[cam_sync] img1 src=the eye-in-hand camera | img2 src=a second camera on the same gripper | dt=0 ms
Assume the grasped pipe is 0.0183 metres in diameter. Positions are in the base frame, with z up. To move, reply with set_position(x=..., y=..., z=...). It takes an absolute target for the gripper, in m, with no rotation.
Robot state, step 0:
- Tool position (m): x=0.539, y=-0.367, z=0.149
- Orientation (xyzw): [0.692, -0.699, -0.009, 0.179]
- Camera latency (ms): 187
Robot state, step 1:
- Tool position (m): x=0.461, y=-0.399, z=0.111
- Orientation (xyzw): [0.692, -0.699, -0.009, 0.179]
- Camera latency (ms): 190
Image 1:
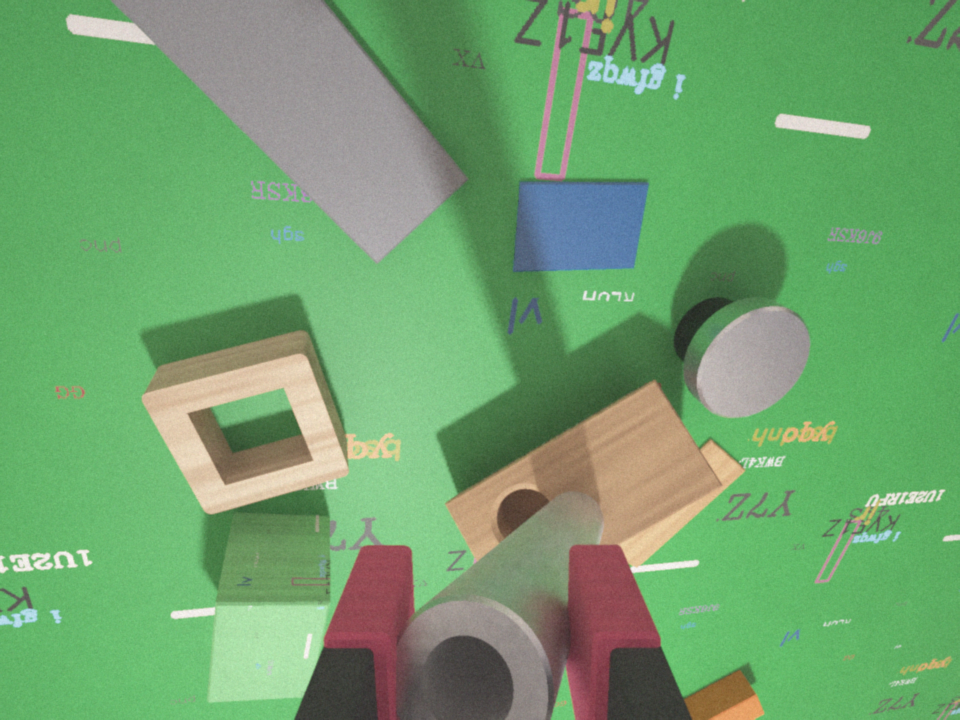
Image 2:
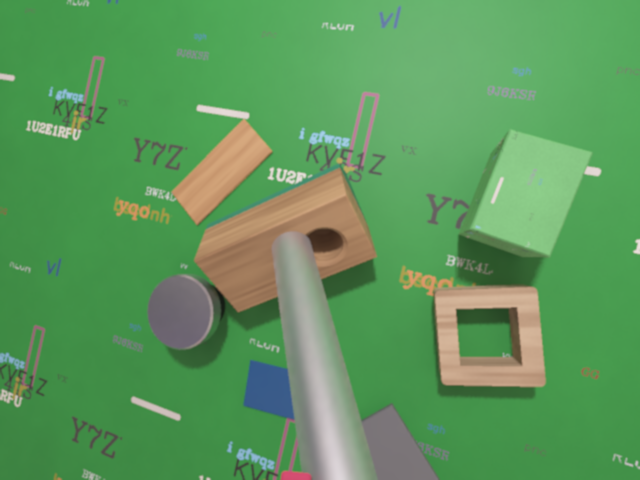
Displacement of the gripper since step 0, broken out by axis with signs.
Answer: x=-0.078, y=-0.032, z=-0.038
